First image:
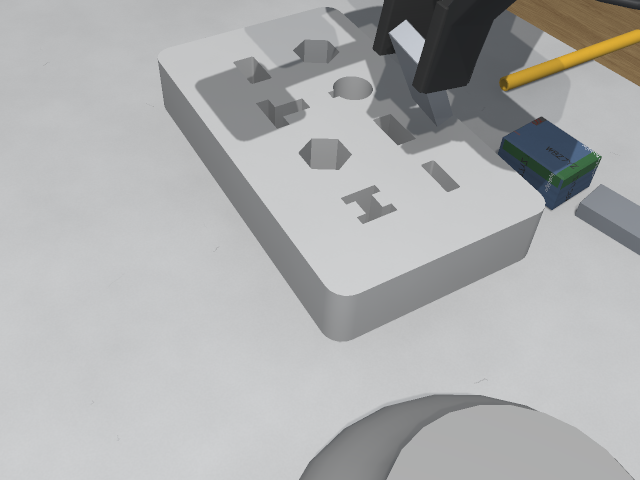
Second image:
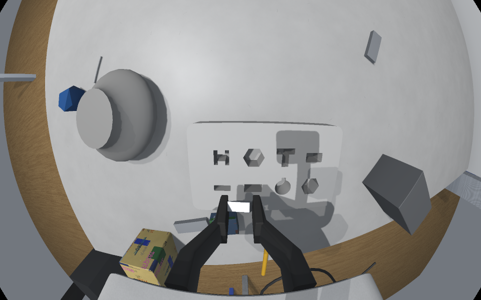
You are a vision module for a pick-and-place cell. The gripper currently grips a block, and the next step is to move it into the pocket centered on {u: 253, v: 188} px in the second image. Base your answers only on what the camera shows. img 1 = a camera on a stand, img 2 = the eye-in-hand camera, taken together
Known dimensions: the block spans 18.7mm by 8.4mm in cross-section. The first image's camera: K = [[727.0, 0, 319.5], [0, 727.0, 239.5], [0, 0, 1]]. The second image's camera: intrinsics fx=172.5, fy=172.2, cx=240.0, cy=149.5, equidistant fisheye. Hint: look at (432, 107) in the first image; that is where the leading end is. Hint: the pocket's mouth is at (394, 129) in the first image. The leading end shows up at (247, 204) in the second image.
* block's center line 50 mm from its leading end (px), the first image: (413, 47)
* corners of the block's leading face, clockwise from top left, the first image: (412, 99), (427, 87), (453, 115), (437, 127)
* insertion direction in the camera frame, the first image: [-0.04, 0.67, 0.74]
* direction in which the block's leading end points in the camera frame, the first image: [0.29, 0.29, 0.91]
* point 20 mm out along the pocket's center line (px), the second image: (254, 196)
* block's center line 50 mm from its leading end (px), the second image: (239, 206)
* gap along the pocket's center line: 11.6 mm
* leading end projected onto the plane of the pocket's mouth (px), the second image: (247, 199)
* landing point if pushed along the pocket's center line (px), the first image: (428, 127)
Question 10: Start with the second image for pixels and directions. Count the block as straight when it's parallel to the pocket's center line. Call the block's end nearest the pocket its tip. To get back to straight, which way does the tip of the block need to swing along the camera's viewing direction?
Toward the camera
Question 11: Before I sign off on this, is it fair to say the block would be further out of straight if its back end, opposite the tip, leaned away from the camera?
No
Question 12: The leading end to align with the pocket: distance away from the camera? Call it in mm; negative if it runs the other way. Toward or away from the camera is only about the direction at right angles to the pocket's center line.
-13.8
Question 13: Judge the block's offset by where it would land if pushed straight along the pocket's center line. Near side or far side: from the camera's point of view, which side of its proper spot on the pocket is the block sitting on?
Far side
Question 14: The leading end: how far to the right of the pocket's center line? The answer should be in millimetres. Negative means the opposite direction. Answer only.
-8.3
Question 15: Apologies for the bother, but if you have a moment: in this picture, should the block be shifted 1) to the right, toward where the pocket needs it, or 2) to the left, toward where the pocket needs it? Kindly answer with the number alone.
1
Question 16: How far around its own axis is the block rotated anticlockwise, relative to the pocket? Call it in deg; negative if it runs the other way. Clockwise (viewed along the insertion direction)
0
